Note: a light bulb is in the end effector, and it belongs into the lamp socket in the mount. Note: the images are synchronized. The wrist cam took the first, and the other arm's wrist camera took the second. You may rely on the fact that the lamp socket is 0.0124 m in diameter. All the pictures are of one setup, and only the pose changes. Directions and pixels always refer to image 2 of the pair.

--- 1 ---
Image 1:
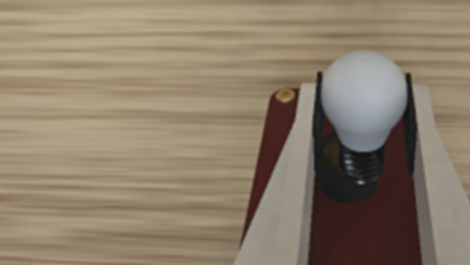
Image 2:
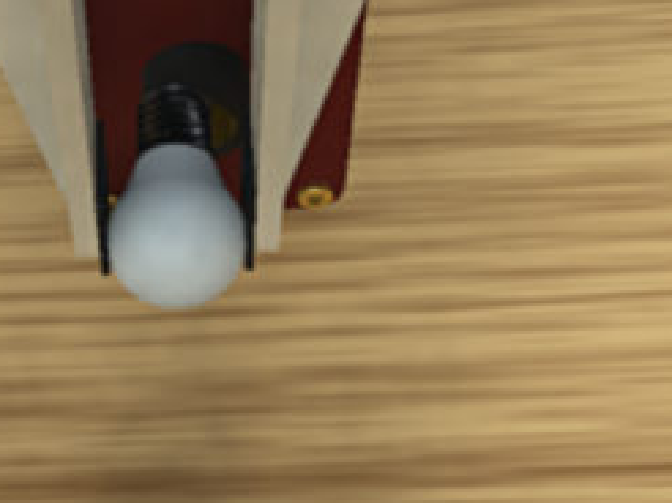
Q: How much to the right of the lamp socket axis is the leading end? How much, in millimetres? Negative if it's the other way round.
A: -4

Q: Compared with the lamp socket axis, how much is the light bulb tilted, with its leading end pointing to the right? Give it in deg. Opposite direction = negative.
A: 1

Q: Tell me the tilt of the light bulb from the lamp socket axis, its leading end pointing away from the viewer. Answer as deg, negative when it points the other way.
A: 0
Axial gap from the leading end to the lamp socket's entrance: 1 mm

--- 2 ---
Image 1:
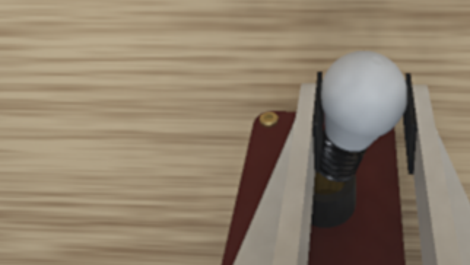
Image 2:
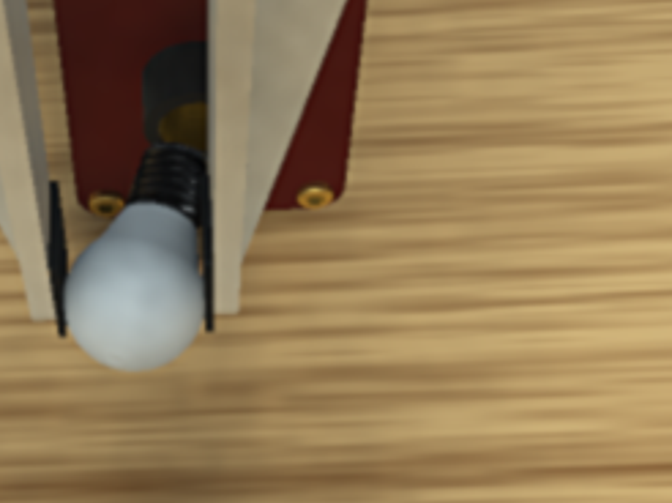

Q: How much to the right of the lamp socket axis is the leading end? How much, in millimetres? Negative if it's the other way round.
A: -3

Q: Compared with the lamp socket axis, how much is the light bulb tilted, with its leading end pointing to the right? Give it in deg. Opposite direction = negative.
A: 17

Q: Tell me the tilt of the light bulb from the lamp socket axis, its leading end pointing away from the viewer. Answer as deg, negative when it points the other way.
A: 0
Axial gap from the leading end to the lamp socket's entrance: 13 mm

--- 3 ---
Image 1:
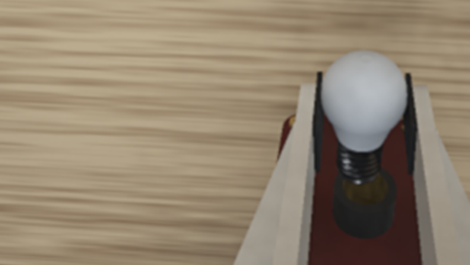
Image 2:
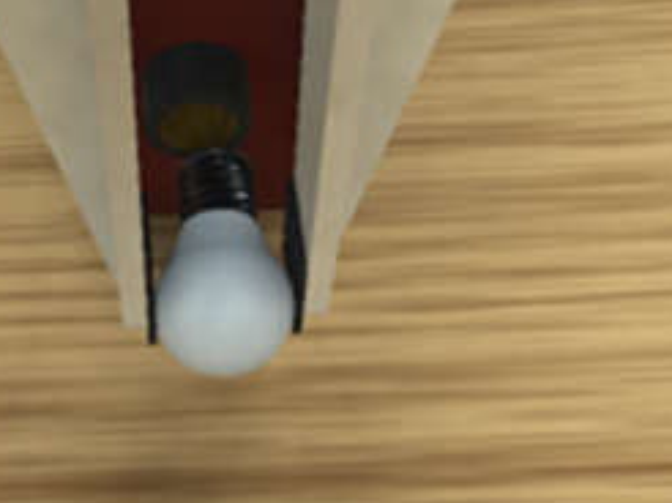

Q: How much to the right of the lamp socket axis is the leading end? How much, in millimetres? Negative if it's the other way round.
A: 3

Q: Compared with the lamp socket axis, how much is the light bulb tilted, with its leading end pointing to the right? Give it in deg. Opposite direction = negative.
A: 0

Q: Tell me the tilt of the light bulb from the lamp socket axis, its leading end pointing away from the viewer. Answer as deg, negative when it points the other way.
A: 0
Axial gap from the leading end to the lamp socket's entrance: 11 mm

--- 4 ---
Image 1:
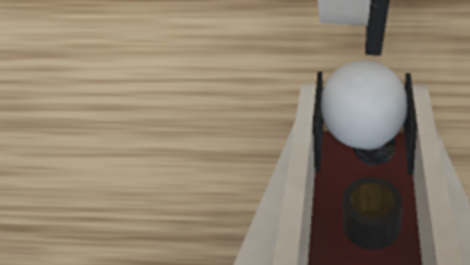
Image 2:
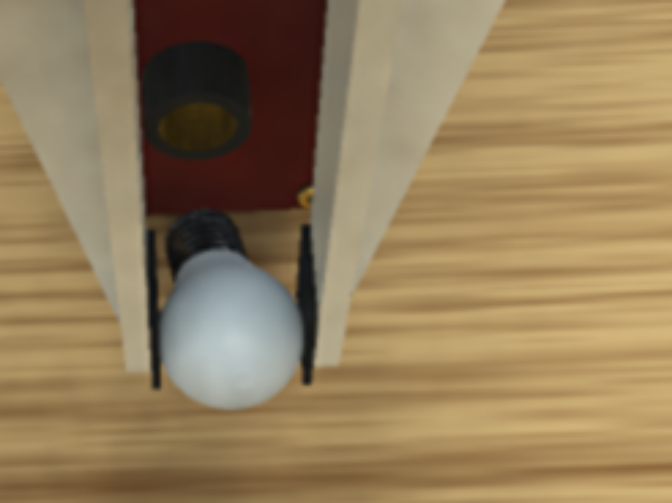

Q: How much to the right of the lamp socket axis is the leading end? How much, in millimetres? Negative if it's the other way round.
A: 0

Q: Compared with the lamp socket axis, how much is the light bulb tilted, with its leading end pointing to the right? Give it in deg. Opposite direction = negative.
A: -8

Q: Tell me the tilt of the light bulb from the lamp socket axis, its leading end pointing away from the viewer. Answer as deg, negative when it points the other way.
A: 22
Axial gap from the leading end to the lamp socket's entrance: 22 mm

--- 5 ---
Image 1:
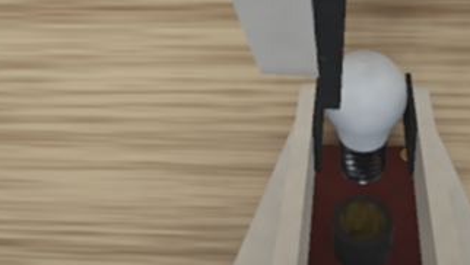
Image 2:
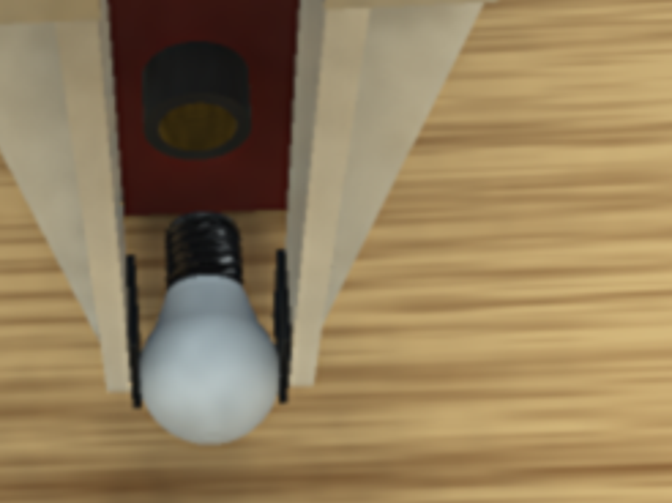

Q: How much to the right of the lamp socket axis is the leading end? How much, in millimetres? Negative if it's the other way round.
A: 0

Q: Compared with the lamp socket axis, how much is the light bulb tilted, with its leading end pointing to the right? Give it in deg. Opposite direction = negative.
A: 0

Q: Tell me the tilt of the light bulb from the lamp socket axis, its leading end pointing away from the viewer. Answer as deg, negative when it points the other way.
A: 0
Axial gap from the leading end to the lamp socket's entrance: 20 mm

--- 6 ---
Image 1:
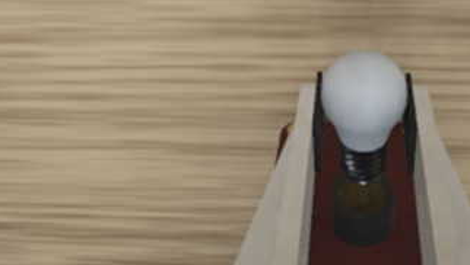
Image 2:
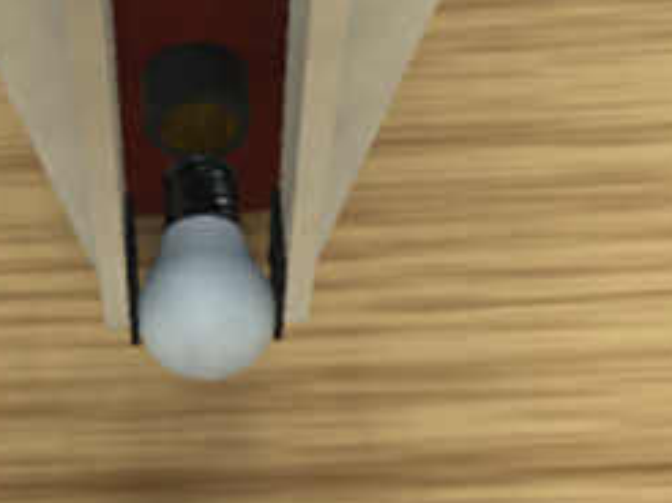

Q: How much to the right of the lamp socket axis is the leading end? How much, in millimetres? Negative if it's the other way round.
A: 0

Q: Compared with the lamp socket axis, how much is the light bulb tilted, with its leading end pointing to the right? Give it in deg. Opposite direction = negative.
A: 0

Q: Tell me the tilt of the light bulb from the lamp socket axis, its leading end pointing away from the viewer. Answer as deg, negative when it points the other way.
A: -1
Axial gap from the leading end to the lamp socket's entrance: 9 mm
